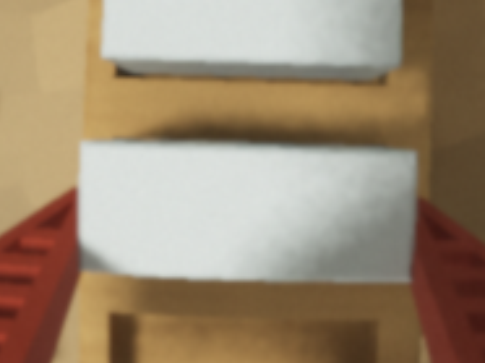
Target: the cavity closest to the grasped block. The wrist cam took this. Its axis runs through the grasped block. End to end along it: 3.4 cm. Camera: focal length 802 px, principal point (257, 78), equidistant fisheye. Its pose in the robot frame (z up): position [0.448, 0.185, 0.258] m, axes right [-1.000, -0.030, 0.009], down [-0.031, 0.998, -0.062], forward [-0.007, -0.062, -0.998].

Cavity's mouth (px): (247, 202)
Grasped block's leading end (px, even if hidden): (247, 193)
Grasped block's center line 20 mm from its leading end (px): (247, 204)
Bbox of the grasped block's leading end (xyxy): [121, 141, 375, 243]
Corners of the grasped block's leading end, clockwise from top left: (123, 141), (375, 149), (372, 243), (121, 236)
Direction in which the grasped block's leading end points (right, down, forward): [-0.01, 0.06, 1.00]
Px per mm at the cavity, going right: 5.7
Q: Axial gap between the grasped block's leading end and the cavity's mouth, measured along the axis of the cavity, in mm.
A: Can't tell exactly when looking along the axis: roughly 0 to 10 mm. A look from the side would settle it.
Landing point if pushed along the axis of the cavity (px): (248, 192)
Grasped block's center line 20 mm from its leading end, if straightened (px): (247, 204)
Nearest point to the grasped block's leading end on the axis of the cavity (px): (247, 203)
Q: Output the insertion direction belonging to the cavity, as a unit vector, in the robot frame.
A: [0.00, 0.00, -1.00]
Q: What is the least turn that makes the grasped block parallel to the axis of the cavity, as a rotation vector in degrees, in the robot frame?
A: [0, 0, 0]
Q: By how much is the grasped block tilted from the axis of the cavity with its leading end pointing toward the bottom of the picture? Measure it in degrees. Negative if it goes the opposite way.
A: 0
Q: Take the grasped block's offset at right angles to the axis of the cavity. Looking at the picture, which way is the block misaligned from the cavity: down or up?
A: Up
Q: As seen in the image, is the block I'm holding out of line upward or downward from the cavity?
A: upward
